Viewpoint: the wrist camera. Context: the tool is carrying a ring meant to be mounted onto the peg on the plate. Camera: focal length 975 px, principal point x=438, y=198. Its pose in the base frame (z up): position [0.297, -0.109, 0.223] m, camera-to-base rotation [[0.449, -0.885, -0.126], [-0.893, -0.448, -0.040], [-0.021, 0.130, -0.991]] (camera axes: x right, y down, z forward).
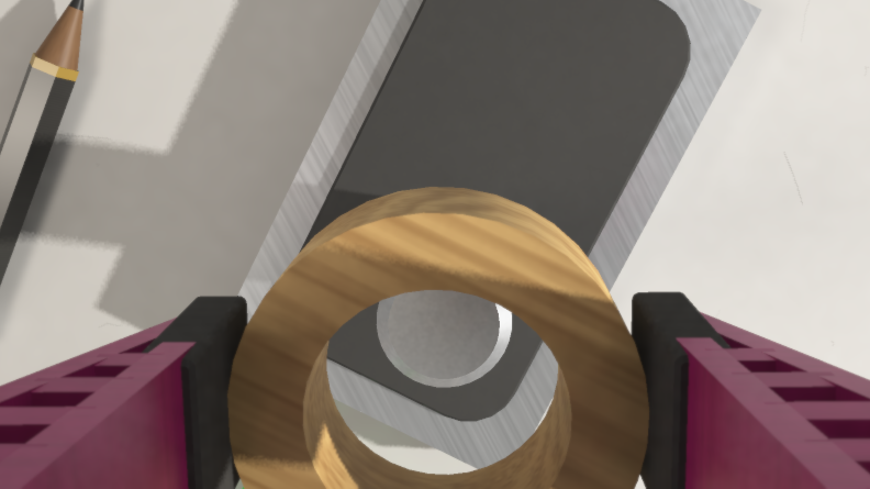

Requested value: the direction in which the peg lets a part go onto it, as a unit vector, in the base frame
[0.00, 0.00, -1.00]

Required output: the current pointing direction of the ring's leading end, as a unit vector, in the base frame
[0.04, 0.00, -1.00]

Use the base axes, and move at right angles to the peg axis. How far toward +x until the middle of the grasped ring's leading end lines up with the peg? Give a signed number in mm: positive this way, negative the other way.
-4.6

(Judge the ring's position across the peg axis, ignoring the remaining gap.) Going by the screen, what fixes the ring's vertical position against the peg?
Bring it lower

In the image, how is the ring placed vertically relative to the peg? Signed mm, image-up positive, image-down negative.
+5.0 mm

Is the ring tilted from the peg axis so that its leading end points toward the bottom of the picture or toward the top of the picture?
up

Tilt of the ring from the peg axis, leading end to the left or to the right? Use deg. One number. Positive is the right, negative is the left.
1
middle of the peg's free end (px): x=443, y=325
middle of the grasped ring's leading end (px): x=442, y=365
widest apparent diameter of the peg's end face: 111 px
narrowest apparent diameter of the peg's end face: 108 px
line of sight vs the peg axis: 15°
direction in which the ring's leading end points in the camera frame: [0.04, -0.17, 0.98]

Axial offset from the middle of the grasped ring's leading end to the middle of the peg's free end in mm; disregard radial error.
Can't tell exactly from nearly end-on: probably 26 to 42 mm. A look from the side would settle it.
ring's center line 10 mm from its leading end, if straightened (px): x=440, y=394
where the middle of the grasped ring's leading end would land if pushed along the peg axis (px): x=446, y=293
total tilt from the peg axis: 3°
